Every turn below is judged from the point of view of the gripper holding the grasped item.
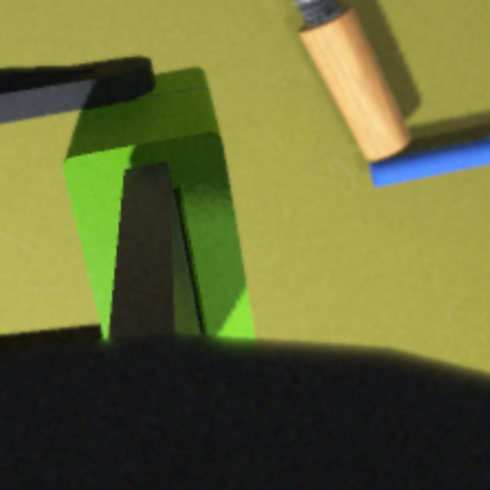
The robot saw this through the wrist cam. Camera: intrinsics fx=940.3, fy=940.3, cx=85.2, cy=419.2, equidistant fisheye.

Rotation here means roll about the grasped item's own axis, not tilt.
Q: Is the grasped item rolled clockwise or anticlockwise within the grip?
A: anticlockwise

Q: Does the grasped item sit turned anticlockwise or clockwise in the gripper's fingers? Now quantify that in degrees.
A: anticlockwise, 9°
